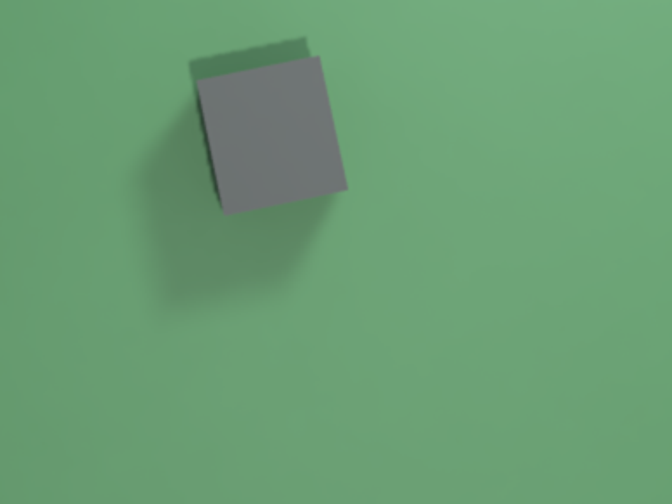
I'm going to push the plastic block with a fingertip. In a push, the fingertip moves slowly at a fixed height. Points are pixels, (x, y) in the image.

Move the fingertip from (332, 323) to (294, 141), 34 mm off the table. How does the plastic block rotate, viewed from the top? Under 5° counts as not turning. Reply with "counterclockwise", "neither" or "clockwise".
counterclockwise
